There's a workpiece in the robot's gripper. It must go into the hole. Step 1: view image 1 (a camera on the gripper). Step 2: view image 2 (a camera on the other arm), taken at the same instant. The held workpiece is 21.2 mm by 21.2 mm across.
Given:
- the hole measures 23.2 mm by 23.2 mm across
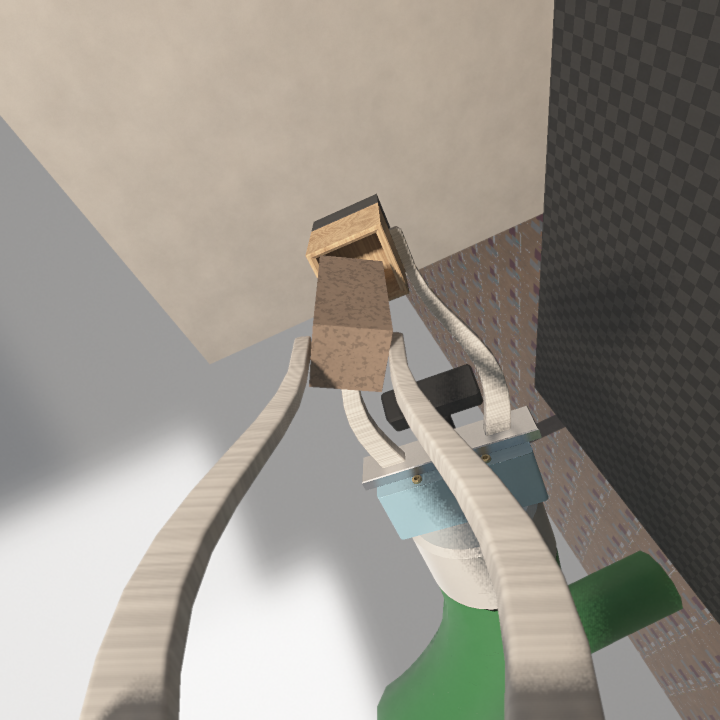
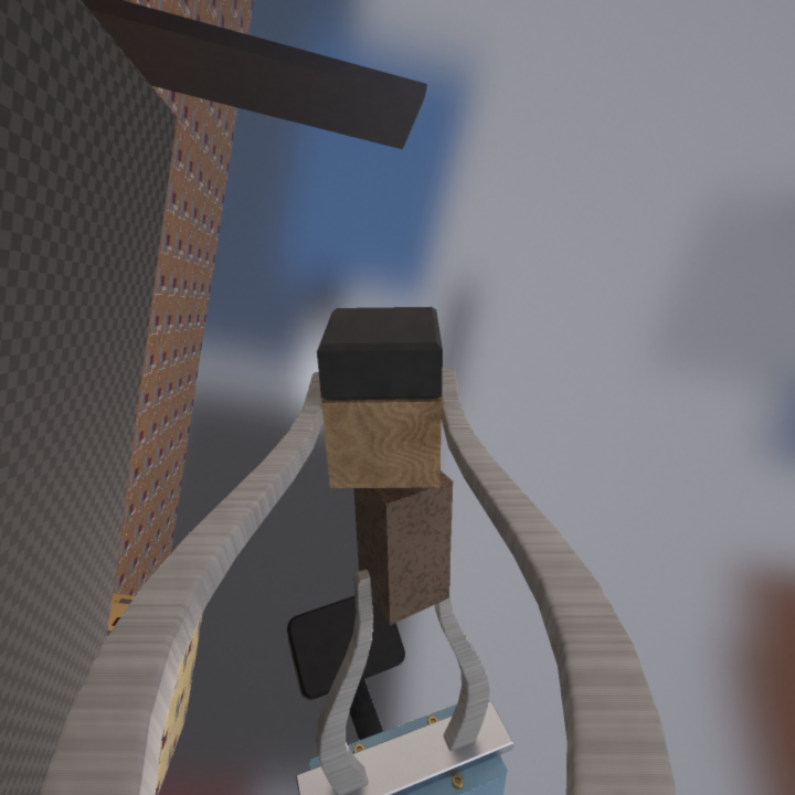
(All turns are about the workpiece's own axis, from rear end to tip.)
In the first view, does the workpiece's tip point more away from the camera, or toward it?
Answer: Away
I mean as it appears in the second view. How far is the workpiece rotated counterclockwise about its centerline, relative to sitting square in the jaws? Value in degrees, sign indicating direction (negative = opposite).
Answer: 10
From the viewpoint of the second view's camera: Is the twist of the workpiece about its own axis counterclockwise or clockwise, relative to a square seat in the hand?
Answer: Counterclockwise
